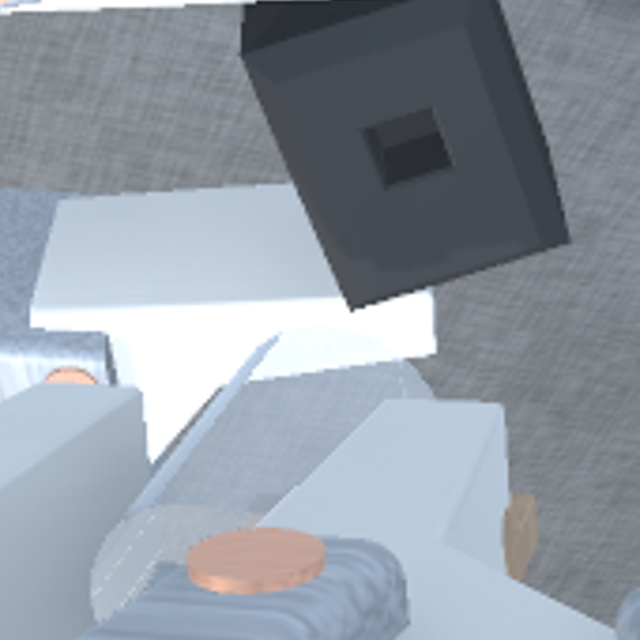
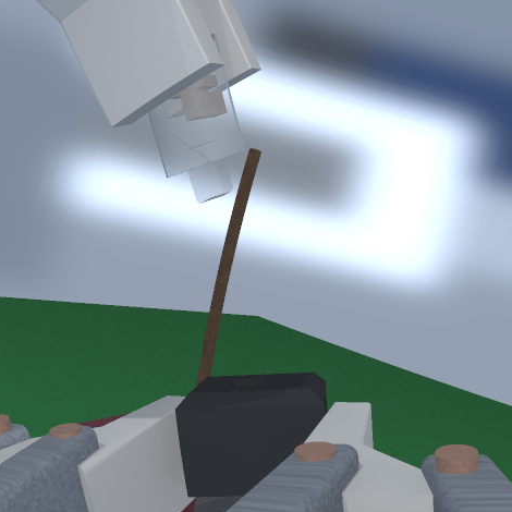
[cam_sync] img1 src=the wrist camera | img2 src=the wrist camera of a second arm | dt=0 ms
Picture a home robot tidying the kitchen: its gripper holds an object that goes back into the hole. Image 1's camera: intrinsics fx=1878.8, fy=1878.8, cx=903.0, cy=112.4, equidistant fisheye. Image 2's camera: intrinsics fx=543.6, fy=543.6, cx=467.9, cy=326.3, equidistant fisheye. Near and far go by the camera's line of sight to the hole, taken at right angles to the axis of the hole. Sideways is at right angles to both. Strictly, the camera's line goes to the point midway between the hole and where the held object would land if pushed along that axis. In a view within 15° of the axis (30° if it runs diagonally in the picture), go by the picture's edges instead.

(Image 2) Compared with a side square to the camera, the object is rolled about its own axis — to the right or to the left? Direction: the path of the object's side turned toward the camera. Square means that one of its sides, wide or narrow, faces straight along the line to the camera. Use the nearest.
left

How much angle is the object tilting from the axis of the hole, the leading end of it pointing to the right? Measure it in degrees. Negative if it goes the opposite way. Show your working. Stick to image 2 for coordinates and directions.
Leading end at [216, 197]
10 mm back along its center line: [198, 135]
If it were straight, that would be at [218, 134]
The difference has a component of 19.5 px to the left
At about 6.3 px/mm, that's 19.5 / 6.3 = 3.1 mm
Its tail end leans asin(3.1 / 10) = 18° that way, so its leading end points to the right
=> 18

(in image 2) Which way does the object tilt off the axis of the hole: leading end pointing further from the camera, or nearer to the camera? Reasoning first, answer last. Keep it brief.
If it were straight, the object would be seen about 98° from end-on
It's seen about 86° from end-on
Its tail end leans 98 - 86 = 12° nearer to the camera, so its leading end points further from the camera
=> further

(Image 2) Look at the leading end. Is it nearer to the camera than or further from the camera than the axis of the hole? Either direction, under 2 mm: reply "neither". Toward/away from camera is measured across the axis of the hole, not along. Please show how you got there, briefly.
Image 2: leading end at [216, 197], hole at [246, 382]
Image 1: leading end at [368, 389], hole at [408, 149]
Let g be the gap along the axis, d the offset away from image 2's camera, and s the offset to the right in image 2
s ≈ -3.7 mm
In image 2 it looks 28.4 mm out along the axis: 0.98 g + 0.19 d = 28.4
In image 1 it looks -3.9 mm across the axis (right is positive): 0.91 d + 0.4 s = -3.9
Solving: g = 29.5 mm, d = -2.7 mm
=> nearer

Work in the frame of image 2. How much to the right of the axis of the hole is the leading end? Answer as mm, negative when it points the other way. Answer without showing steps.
-3.7

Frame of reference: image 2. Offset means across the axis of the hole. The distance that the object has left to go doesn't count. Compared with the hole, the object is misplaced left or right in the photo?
Left
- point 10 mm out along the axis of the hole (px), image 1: [417, 227]
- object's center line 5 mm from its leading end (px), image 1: [341, 431]
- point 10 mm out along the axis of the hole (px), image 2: [241, 320]
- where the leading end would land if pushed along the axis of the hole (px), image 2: [223, 387]
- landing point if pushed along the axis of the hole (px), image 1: [350, 126]
